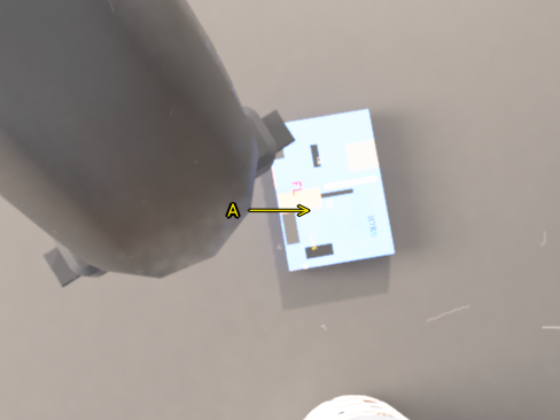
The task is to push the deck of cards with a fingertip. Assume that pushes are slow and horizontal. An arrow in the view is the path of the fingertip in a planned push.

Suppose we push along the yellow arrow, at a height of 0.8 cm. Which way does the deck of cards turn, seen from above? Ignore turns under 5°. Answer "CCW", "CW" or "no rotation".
CCW
